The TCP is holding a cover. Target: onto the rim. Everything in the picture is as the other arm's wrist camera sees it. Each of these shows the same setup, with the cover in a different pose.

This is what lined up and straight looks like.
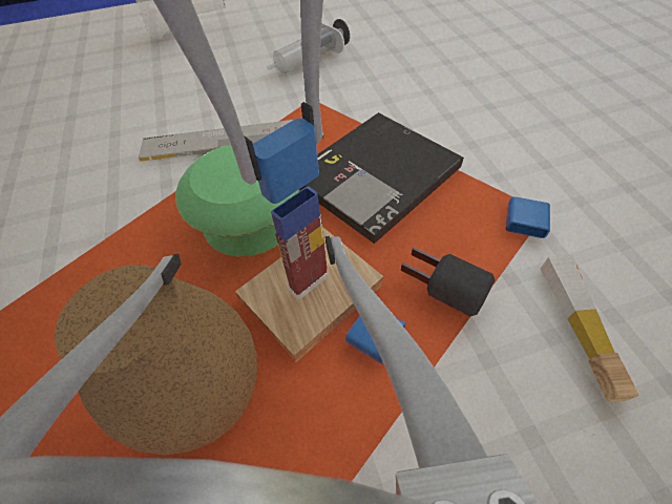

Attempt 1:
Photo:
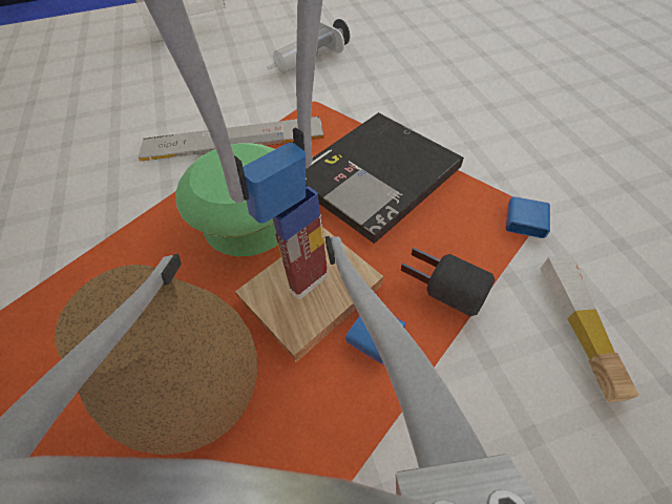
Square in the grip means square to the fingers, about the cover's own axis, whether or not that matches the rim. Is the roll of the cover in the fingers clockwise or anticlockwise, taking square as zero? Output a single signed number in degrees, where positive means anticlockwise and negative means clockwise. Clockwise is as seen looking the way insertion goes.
2

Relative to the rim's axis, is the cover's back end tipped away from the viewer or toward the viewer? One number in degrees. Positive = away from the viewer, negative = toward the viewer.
-2

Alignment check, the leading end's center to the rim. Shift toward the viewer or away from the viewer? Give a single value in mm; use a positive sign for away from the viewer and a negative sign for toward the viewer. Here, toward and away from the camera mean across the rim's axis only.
2.4

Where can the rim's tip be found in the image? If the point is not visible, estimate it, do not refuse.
(294, 202)

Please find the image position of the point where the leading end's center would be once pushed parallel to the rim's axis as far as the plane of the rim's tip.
(279, 210)

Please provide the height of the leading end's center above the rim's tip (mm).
3.8 mm

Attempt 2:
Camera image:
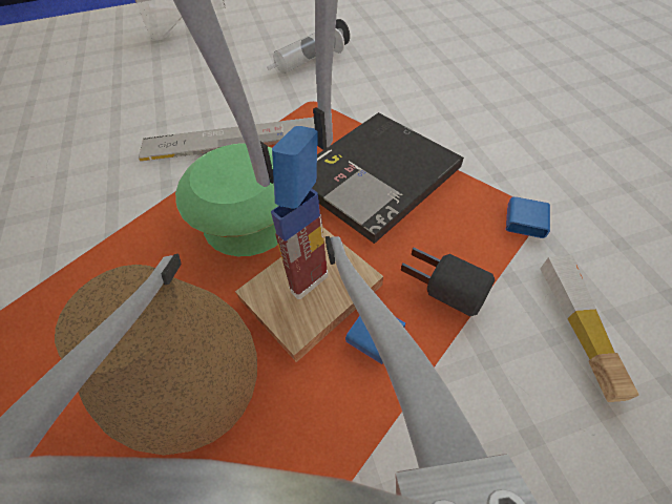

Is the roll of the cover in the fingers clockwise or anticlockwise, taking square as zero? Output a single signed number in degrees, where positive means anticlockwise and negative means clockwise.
30

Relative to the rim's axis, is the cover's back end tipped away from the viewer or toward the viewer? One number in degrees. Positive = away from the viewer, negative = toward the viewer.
12

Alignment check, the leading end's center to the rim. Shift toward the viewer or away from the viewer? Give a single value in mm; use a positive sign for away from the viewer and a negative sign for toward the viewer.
1.1

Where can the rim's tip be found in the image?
(294, 202)

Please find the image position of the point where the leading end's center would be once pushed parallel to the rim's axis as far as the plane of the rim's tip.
(298, 203)

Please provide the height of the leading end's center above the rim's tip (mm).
7.1 mm

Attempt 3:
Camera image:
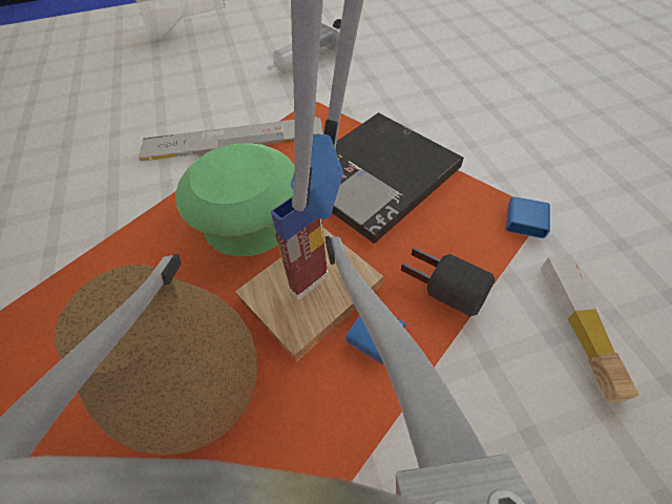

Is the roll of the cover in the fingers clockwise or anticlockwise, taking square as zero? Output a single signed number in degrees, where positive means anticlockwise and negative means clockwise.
-2

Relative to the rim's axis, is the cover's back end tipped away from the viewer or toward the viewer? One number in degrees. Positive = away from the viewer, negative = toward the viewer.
-11

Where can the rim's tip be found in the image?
(294, 202)

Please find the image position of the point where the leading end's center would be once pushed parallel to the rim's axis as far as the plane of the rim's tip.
(326, 198)

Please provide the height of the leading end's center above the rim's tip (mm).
3.5 mm
